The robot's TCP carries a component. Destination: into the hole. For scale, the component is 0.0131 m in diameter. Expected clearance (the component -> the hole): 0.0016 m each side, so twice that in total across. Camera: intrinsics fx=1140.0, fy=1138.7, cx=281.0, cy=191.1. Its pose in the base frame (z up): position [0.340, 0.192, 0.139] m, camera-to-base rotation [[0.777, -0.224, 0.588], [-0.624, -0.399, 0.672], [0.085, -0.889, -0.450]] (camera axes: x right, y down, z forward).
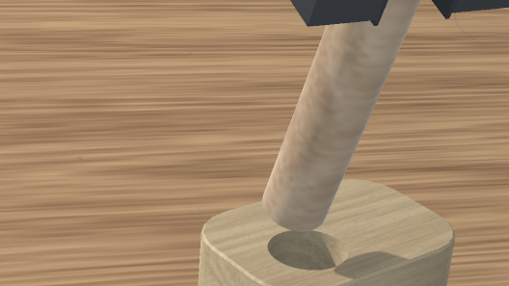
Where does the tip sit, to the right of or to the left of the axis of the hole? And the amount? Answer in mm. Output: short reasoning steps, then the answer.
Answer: Tip at x=294, y=206, hole at x=307, y=249
Gap along the axis ≈ 9.3 mm
Pushed straight in, it lands at x=290, y=247
Its miss has a component of 17.6 px left
Scale that way ≈ 4.98 px/mm
Offset = 17.6 / 4.98 = 3.5 mm
Answer: 3.5 mm left
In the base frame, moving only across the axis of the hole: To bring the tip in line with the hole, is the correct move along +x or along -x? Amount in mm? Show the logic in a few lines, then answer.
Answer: Move right ≈ 3.5 mm, along [0.74, -0.68, 0.00]
Move to the far side ≈ -0.2 mm, along [0.68, 0.74, 0.00]
x: 3.5 × 0.74 + -0.2 × 0.68 = 2.5 mm
Answer: 2.5 mm +x
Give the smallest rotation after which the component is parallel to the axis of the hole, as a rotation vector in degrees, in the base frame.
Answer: [-22, 4, 0]
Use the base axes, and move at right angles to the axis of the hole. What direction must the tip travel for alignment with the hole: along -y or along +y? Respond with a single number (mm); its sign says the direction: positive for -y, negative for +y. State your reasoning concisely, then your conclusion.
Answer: Move right ≈ 3.5 mm, along [0.74, -0.68, 0.00]
Move to the far side ≈ -0.2 mm, along [0.68, 0.74, 0.00]
y: 3.5 × -0.68 + -0.2 × 0.74 = -2.5 mm
Answer: 2.5
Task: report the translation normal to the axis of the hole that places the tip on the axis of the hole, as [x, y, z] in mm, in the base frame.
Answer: [2.5, -2.5, 0.0]
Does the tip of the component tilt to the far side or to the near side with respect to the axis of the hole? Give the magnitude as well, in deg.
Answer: 19° to the far side
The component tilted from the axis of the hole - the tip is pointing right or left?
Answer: Left
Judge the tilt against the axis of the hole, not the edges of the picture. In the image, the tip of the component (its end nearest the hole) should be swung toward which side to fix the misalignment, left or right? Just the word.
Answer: right
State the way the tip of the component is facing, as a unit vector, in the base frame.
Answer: [0.06, 0.37, -0.93]
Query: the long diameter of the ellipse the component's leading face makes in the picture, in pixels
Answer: 66
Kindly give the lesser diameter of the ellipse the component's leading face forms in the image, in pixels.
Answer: 46
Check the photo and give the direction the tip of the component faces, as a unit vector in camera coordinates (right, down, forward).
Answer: [-0.26, 0.66, 0.70]
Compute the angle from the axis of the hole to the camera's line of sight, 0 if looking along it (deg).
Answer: 61
